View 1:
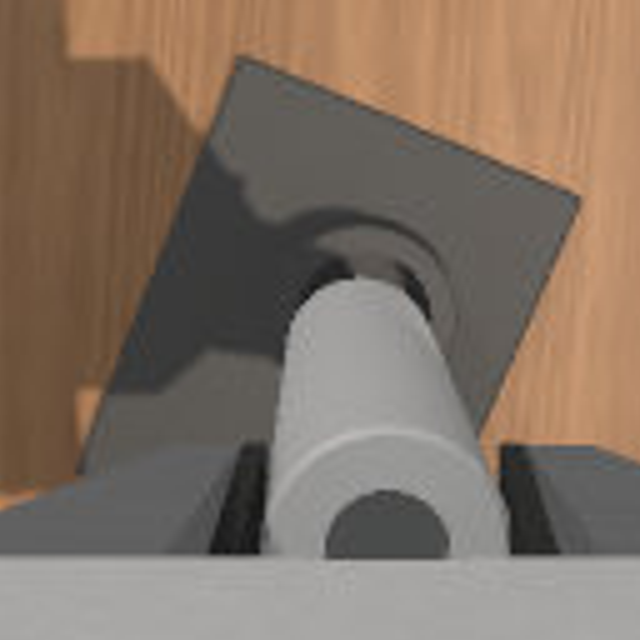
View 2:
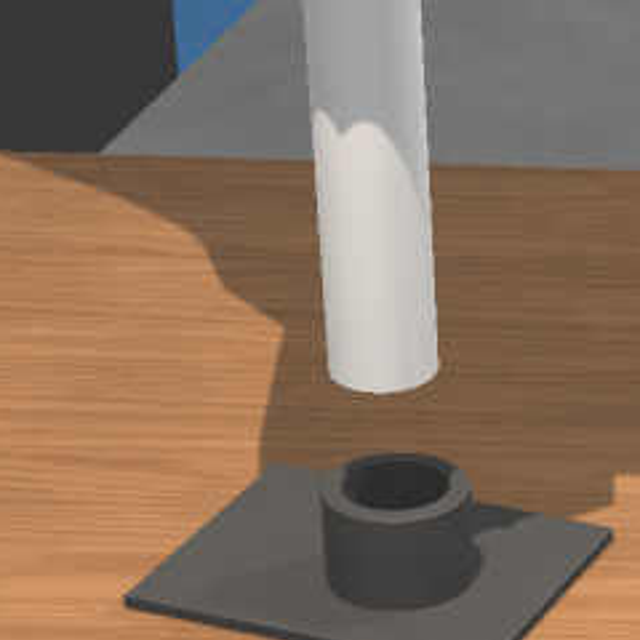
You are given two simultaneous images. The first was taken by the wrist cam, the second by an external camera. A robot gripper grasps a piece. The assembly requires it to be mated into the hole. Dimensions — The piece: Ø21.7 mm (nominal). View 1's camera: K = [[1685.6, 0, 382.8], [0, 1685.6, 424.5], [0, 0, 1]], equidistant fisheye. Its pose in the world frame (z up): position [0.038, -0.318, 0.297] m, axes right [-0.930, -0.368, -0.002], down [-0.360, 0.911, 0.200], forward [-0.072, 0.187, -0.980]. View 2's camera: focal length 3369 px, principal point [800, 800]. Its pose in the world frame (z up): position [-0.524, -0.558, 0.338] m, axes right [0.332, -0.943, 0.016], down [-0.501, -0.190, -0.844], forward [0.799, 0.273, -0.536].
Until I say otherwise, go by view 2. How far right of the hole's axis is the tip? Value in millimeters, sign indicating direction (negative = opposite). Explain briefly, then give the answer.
Tip at [383, 367], hole at [395, 485]
Gap along the axis ≈ 26.1 mm
Pushed straight in, it lands at [390, 485]
Its miss has a component of 5.5 px left
Scale that way ≈ 4.96 px/mm
Offset = 5.5 / 4.96 = 1.1 mm
So: -1.1
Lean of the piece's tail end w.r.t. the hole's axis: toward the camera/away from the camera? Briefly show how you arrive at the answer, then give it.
If it were straight, the piece would be seen about 65° from end-on
It's seen about 63° from end-on
Its tail end leans 65 - 63 = 2° toward the camera, so its tip points away from the camera
So: toward
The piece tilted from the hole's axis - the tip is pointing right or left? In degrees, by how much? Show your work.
Tip at [383, 367]
50 mm back along its center line: [369, 132]
If it were straight, that would be at [370, 128]
The difference has a component of 1.1 px left
At about 5.28 px/mm, that's 1.1 / 5.28 = 0.2 mm
Its tail end leans asin(0.2 / 50) = 0° that way
So: 0°
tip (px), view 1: [359, 351]
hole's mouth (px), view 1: [363, 319]
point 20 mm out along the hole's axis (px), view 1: [362, 337]
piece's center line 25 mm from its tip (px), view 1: [363, 380]
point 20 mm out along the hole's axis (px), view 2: [390, 396]
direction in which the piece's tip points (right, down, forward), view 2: [-0.02, 0.82, 0.57]
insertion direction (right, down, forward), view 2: [-0.02, 0.84, 0.54]
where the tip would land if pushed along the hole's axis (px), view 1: [362, 325]
